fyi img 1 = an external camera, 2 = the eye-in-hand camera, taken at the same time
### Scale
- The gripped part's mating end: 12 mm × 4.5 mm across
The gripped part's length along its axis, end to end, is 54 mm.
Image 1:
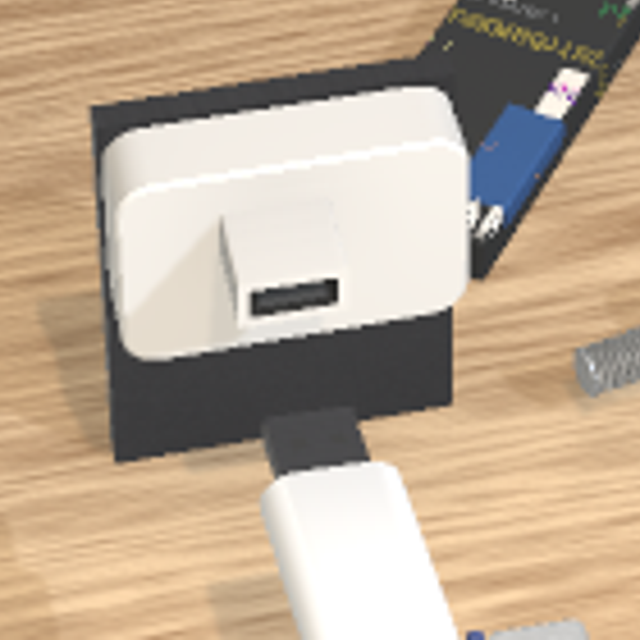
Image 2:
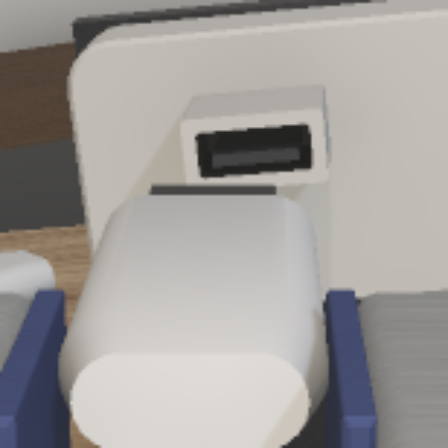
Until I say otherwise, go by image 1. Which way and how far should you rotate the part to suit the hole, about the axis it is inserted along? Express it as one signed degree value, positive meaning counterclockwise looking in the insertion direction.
+6°
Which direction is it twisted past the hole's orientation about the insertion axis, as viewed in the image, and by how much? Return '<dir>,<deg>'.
clockwise,6
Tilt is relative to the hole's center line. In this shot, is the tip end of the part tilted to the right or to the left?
It's tilted to the left.
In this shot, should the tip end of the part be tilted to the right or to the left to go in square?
It should be tilted to the right.
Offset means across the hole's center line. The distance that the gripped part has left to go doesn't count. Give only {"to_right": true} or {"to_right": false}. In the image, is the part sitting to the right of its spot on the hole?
{"to_right": false}
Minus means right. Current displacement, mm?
2.6 mm
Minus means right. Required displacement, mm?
-2.6 mm
